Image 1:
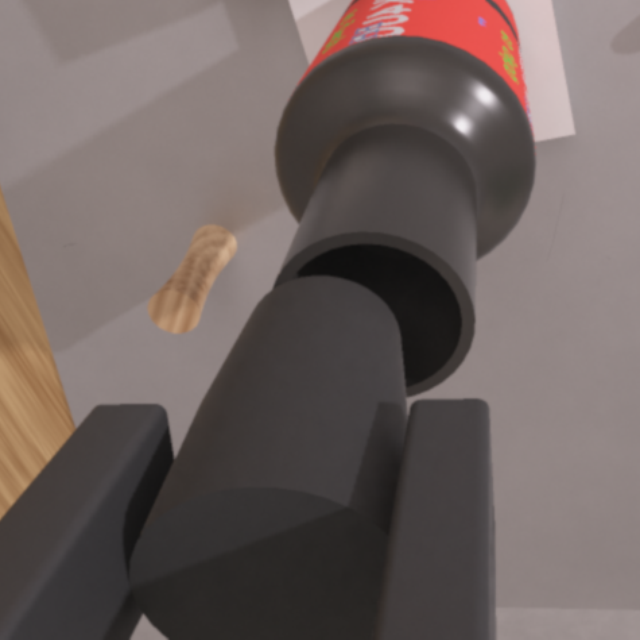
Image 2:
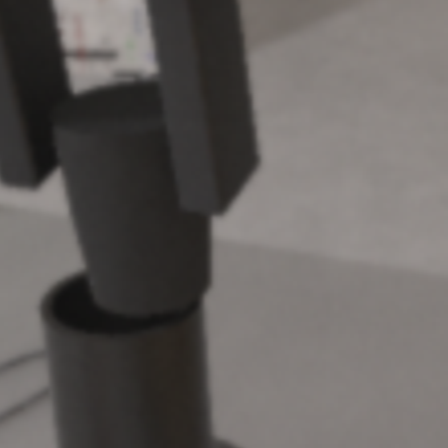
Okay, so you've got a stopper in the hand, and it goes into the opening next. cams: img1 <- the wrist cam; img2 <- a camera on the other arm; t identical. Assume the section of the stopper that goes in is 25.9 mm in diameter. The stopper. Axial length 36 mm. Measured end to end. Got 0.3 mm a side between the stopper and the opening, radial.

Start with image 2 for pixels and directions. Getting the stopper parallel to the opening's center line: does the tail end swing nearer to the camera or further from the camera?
Nearer
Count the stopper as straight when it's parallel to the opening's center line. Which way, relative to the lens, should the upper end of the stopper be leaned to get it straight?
Toward the lens
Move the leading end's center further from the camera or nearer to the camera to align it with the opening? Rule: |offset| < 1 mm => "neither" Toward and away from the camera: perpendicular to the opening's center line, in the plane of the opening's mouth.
Further
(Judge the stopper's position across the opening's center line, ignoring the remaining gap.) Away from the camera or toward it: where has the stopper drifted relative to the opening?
Toward it
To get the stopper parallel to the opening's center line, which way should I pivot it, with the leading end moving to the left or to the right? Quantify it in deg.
Left, 2°
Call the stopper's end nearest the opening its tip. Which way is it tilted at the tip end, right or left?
right
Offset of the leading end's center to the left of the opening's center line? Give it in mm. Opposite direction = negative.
-5.8
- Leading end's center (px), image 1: [324, 339]
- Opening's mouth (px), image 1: [371, 321]
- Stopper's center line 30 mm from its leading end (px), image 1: [283, 529]
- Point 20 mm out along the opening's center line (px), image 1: [349, 426]
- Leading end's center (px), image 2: [153, 286]
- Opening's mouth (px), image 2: [122, 298]
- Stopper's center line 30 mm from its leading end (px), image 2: [133, 138]
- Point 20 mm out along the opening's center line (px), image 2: [113, 203]
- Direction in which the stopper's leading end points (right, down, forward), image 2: [0.03, 0.92, 0.39]
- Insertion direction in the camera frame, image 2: [-0.02, 0.91, 0.41]
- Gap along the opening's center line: 3.4 mm
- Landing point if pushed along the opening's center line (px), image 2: [154, 302]
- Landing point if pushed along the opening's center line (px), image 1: [328, 324]
